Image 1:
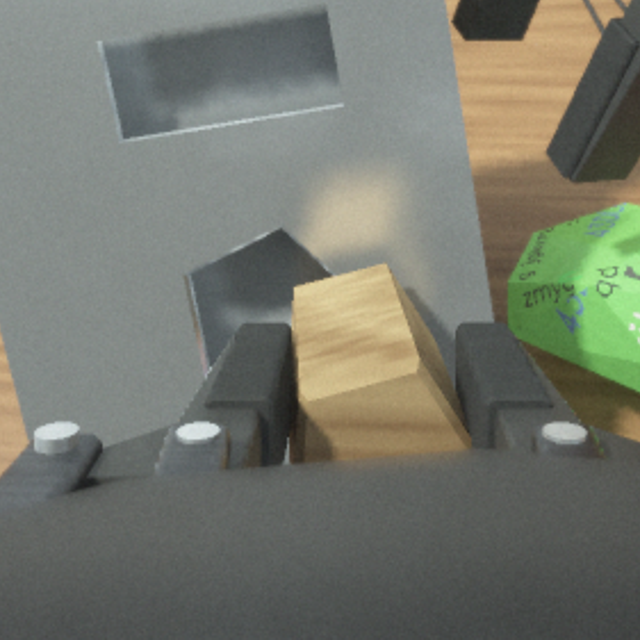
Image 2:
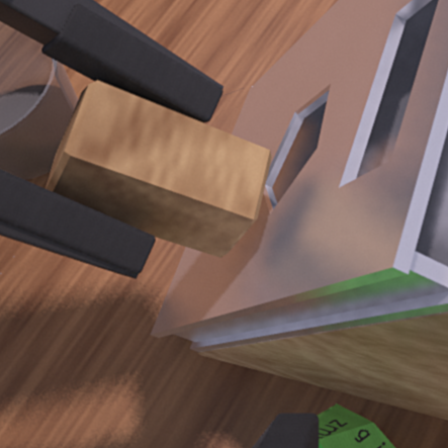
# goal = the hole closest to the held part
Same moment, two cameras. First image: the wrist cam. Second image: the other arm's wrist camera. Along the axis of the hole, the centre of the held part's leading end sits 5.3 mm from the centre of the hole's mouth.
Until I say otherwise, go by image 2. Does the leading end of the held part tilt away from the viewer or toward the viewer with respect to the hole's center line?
Away

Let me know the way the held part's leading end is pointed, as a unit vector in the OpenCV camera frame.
[0.82, 0.33, 0.47]

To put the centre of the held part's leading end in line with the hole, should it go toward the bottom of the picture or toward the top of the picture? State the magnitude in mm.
15.7 mm up

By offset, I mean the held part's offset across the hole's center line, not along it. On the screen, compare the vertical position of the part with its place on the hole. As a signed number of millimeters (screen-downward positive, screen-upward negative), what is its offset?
+15.7 mm

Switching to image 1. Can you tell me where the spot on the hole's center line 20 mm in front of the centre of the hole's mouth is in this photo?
(256, 369)

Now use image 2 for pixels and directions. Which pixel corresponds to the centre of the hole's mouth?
(294, 148)

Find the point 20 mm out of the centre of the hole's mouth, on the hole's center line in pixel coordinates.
(216, 108)

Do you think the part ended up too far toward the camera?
Yes

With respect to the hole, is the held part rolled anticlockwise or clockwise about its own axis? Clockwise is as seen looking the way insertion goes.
Clockwise

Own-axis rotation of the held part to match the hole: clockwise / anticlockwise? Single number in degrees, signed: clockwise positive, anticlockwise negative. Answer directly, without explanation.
-14

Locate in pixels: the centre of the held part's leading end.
(246, 200)

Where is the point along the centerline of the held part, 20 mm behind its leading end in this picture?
(161, 169)

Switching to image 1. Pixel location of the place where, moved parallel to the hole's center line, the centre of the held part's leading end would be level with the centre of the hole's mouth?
(355, 318)

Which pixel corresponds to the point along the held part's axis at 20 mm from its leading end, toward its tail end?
(365, 385)

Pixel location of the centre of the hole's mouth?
(269, 314)

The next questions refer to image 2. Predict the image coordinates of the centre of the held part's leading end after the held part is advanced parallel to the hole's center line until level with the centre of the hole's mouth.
(267, 209)

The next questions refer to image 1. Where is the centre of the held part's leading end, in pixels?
(354, 332)

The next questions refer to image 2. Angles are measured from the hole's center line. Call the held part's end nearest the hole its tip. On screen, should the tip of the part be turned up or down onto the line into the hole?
down

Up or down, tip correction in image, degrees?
Down 4°
